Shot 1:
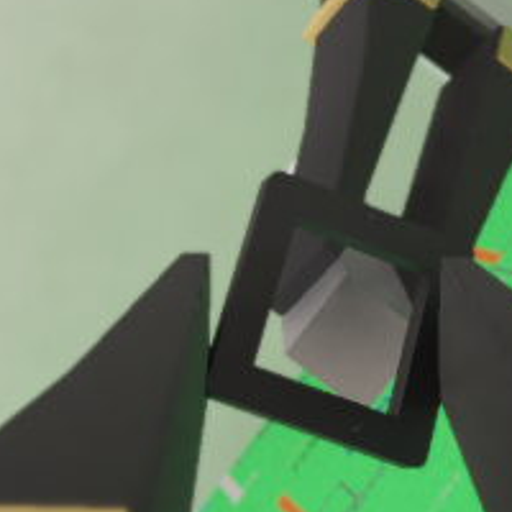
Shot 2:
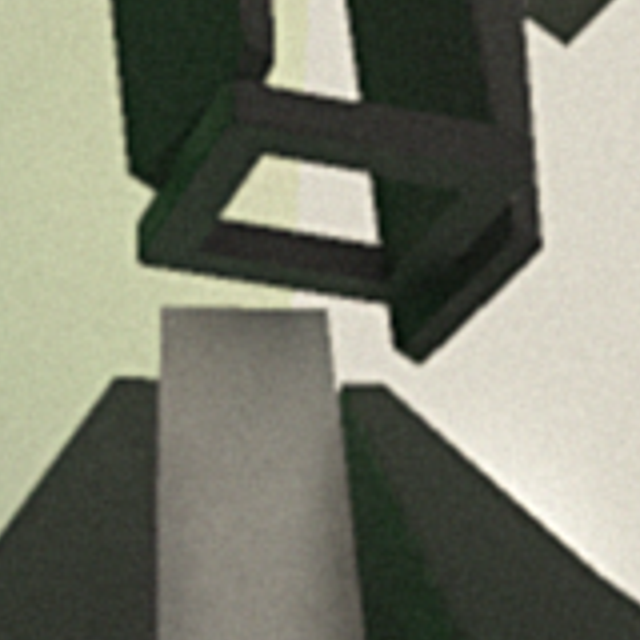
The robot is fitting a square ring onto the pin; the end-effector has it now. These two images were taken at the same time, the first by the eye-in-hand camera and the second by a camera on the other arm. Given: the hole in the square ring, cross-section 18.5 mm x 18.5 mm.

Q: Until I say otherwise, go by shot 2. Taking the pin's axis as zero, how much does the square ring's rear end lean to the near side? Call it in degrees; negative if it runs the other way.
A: 28

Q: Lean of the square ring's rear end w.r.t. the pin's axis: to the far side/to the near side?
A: near side

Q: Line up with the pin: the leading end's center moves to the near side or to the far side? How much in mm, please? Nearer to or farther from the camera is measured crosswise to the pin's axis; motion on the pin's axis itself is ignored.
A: far side, 3.2 mm

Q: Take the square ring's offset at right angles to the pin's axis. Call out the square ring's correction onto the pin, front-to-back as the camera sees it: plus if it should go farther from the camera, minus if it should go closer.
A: +3.2 mm

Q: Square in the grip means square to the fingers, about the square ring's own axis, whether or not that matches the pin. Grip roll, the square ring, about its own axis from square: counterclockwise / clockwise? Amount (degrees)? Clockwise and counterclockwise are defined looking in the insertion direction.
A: clockwise, 16°

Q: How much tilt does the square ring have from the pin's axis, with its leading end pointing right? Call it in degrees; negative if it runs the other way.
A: -3

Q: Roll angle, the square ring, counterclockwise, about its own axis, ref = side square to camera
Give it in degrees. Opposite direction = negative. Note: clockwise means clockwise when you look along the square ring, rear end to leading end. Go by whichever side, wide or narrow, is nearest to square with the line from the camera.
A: 22

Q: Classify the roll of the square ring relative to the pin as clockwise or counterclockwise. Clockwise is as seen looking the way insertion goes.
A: counterclockwise

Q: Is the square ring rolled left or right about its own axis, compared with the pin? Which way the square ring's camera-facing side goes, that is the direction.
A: right
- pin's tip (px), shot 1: x=355, y=345
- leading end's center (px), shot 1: x=335, y=320
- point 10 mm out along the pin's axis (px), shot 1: x=361, y=367
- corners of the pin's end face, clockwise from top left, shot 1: x=346, y=274, x=426, y=335, x=364, y=415, x=284, y=354
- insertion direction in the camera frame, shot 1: [0.01, -0.05, 1.00]
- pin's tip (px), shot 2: x=241, y=374
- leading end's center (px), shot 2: x=326, y=222
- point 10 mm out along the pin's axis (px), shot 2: x=238, y=303
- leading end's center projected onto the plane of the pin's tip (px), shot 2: x=339, y=336
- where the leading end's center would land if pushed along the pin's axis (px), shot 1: x=327, y=286
